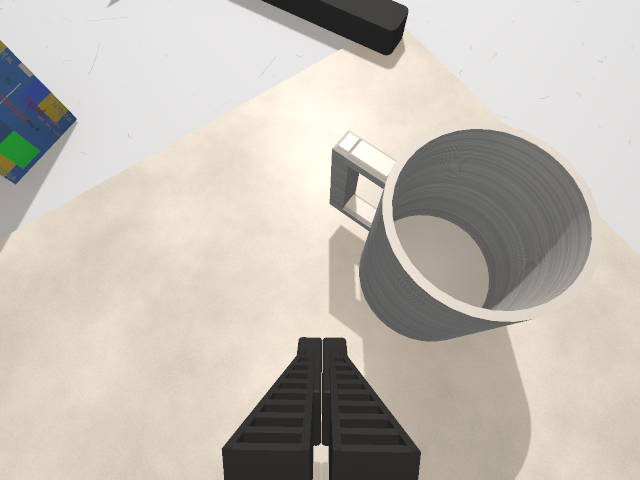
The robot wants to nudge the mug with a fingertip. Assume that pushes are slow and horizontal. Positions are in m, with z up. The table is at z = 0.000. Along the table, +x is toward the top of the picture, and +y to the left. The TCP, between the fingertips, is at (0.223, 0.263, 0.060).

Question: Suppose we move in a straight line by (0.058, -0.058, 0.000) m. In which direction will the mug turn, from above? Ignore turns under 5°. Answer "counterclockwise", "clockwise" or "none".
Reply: none
